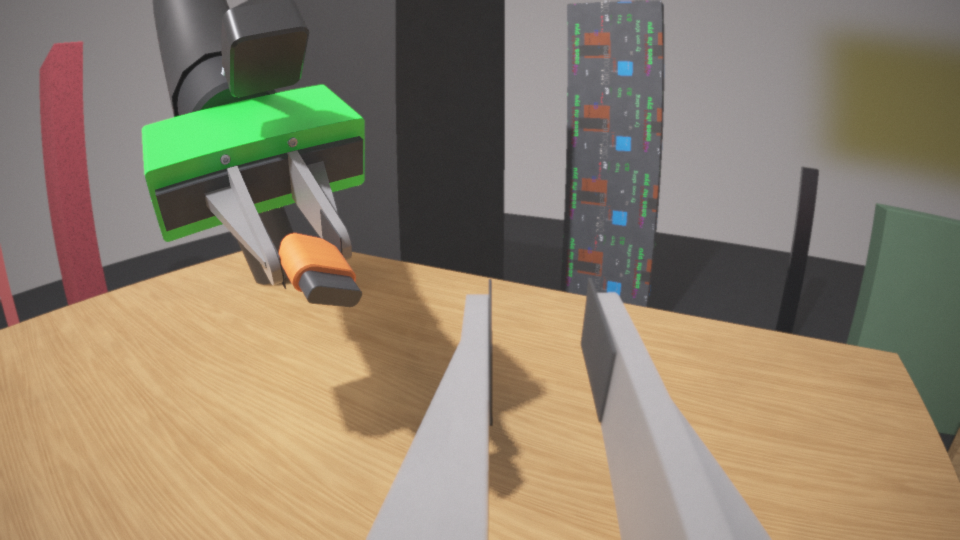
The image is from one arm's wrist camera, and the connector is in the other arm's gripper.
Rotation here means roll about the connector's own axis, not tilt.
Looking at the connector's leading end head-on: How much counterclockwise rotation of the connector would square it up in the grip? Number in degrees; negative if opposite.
31
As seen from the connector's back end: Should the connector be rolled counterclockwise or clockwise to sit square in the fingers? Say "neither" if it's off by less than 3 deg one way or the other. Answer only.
Clockwise
